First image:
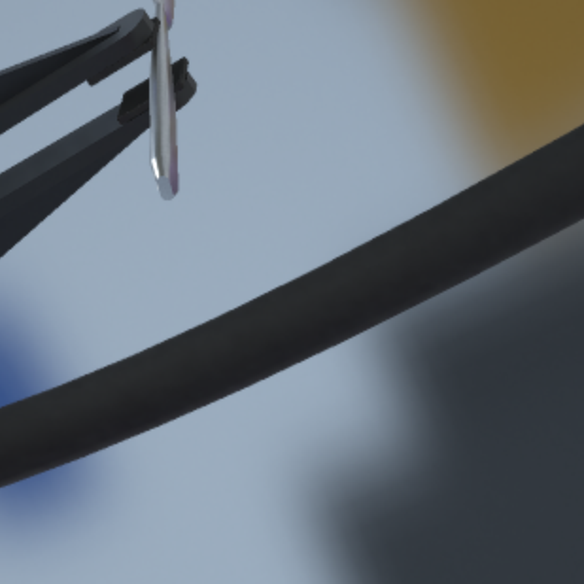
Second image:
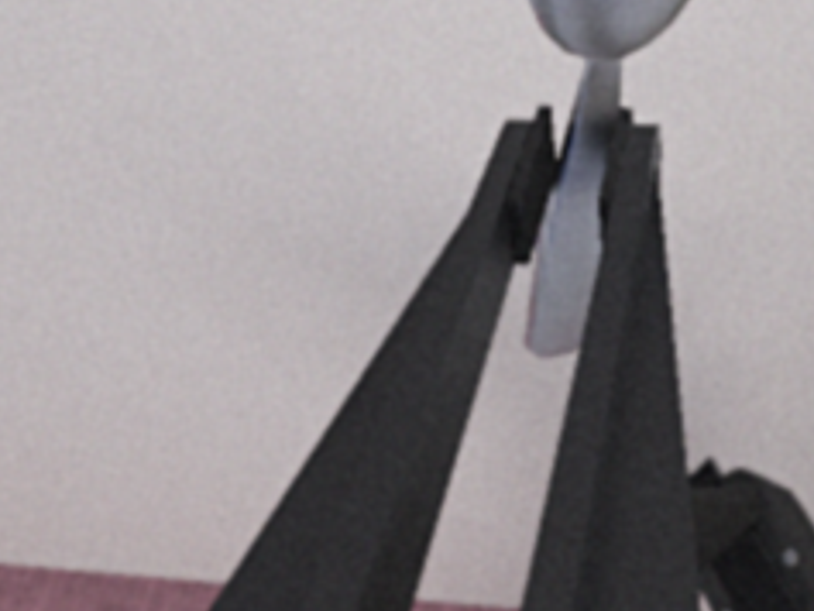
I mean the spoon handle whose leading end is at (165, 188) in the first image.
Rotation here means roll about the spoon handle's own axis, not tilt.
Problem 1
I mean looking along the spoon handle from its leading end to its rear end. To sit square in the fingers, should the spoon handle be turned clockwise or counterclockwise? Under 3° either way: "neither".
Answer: counterclockwise

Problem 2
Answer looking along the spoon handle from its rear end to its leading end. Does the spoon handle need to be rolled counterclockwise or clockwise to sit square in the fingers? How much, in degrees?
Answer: clockwise, 23°
